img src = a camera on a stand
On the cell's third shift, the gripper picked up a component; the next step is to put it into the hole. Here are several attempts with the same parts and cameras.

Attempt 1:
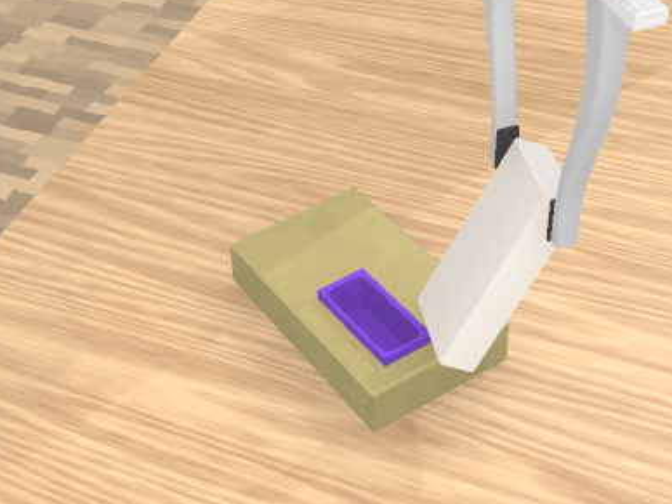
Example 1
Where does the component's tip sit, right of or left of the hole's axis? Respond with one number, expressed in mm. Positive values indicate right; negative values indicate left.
28.5
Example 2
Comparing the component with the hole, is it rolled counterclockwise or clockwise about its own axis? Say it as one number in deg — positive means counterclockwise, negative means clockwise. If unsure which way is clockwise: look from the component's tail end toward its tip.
-26
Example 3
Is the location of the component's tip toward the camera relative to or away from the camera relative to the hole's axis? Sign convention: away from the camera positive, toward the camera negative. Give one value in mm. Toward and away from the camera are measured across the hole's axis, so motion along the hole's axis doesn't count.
-19.5
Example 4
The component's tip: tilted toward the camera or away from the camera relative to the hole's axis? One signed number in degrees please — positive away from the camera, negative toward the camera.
-12
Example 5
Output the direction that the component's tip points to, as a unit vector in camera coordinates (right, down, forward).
[-0.37, 0.79, 0.49]

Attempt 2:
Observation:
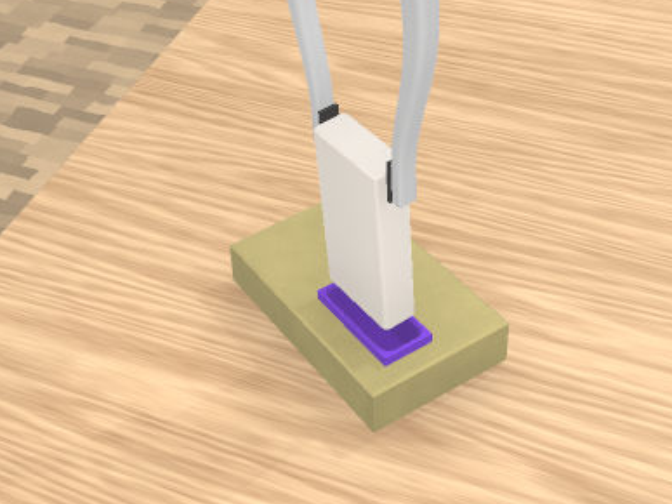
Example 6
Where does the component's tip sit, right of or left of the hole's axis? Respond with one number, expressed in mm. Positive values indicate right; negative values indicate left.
-0.7
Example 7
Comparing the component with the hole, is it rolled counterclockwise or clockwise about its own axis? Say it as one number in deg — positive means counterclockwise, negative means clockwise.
1
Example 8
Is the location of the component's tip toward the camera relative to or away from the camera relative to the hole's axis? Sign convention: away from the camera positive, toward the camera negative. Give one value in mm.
5.9
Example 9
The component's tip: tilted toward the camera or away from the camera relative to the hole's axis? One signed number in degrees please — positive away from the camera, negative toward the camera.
2
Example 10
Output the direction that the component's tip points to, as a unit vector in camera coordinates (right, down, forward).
[0.14, 0.75, 0.65]

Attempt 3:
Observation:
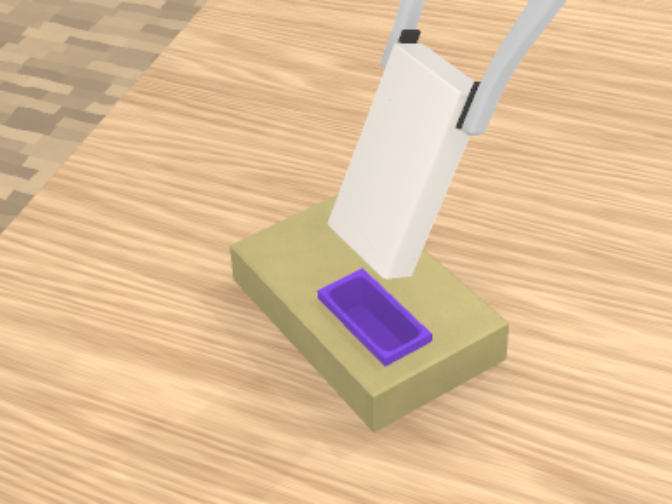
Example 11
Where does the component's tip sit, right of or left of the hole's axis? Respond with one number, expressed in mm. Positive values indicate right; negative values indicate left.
-1.5
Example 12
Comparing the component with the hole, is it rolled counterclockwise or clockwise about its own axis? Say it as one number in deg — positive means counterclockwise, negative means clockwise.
0
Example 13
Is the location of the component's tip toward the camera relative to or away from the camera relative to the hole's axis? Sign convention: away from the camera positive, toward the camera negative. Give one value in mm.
2.0
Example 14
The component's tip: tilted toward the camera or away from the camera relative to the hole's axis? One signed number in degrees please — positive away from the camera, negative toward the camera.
-13
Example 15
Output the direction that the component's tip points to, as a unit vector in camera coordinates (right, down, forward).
[-0.26, 0.85, 0.46]

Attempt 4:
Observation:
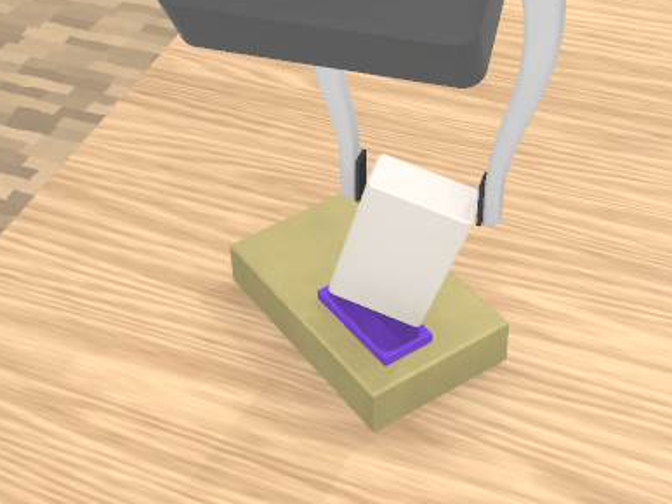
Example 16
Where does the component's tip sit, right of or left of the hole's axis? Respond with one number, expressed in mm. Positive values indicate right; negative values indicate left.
2.3
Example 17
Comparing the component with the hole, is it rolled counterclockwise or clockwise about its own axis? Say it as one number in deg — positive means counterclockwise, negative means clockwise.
37
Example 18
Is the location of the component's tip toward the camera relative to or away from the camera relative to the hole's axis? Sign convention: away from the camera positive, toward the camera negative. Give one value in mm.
1.4
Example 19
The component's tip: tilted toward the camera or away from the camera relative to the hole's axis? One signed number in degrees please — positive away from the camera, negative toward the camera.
17
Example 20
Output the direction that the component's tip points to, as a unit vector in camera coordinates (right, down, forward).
[-0.09, 0.54, 0.84]

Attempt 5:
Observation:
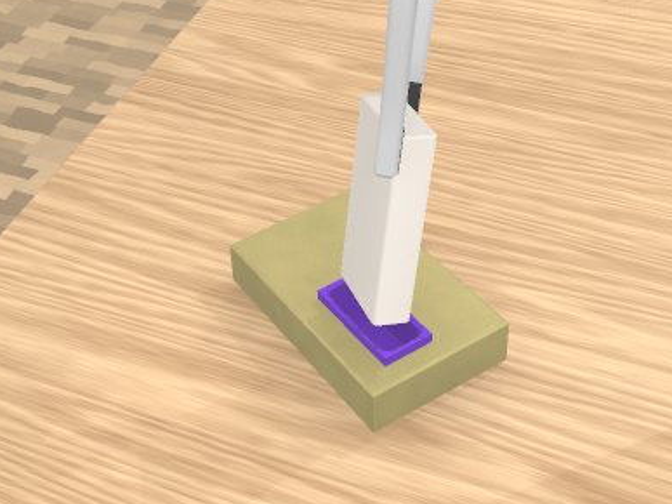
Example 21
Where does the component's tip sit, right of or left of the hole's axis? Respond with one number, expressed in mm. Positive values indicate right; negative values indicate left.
0.3
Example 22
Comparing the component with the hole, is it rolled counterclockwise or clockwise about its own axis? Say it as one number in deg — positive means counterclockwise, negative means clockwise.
-16
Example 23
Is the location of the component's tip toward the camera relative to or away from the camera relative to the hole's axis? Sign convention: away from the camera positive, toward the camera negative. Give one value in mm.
-4.7
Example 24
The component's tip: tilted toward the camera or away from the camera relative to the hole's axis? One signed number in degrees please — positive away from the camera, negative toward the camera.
-12
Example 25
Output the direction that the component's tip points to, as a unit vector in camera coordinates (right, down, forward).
[-0.05, 0.88, 0.47]

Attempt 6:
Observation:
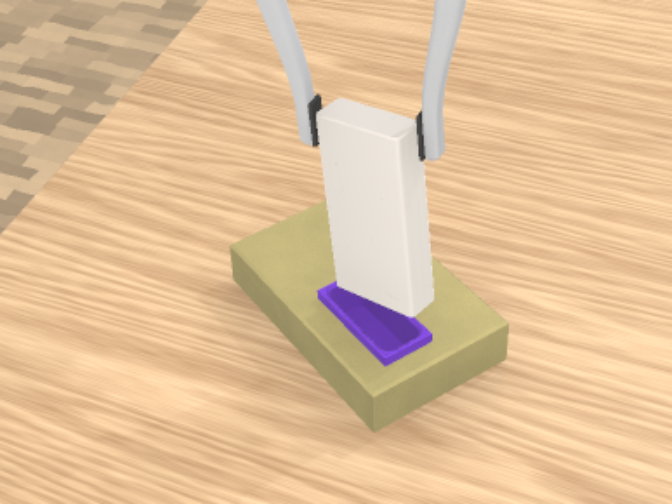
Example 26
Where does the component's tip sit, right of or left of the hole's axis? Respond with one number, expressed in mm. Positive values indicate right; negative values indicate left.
4.9
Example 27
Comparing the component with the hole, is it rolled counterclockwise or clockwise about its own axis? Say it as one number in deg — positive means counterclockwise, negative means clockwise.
16
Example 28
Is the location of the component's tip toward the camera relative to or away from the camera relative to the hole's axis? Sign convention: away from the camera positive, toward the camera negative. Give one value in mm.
-1.2
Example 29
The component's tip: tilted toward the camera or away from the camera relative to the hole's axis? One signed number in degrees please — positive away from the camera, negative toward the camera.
-8
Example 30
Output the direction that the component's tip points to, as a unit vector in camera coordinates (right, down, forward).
[0.16, 0.84, 0.52]
